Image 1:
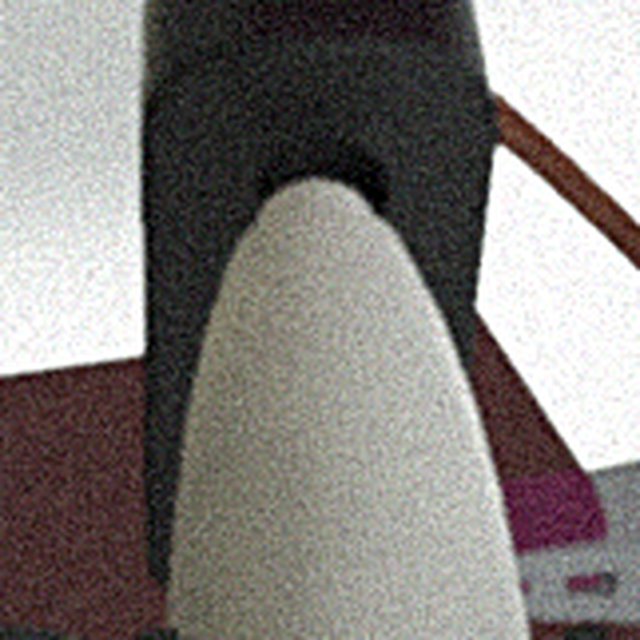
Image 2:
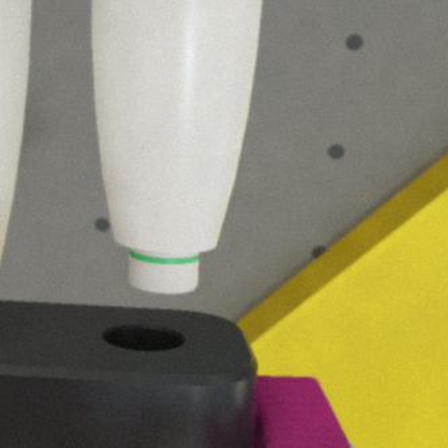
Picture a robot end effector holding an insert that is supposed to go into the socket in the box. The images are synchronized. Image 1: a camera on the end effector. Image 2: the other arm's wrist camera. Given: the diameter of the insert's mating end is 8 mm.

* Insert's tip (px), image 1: x=314, y=225
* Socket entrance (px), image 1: x=322, y=193
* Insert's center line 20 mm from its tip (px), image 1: x=331, y=432
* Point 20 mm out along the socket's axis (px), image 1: x=338, y=388
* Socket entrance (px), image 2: x=143, y=337
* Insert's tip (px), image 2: x=162, y=284
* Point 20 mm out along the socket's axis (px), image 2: x=151, y=164
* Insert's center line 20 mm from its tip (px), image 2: x=170, y=113
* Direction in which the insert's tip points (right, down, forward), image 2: [-0.05, 1.00, 0.01]
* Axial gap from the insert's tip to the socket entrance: 6 mm
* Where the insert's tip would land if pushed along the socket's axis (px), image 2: x=160, y=335
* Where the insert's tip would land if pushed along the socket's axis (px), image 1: x=310, y=171
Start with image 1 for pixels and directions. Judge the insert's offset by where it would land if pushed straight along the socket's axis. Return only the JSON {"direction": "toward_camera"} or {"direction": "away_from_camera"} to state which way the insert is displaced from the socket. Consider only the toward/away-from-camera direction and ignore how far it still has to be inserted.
{"direction": "toward_camera"}
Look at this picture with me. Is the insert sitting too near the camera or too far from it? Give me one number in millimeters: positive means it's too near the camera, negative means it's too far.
+2 mm
